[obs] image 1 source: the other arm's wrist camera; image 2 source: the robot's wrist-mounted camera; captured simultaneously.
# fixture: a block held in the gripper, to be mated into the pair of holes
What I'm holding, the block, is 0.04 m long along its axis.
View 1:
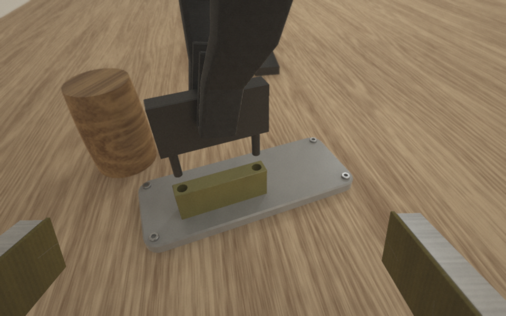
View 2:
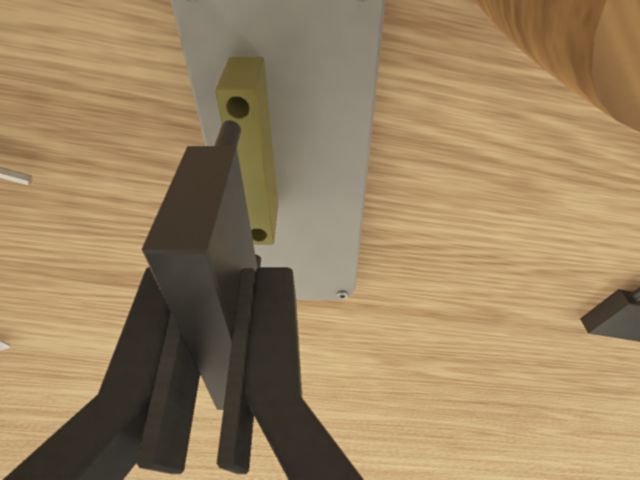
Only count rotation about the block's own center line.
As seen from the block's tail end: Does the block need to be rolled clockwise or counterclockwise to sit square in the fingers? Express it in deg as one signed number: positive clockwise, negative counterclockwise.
0
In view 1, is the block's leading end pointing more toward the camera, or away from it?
away
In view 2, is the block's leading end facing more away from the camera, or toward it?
away
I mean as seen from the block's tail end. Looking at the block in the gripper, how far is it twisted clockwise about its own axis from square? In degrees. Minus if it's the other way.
0
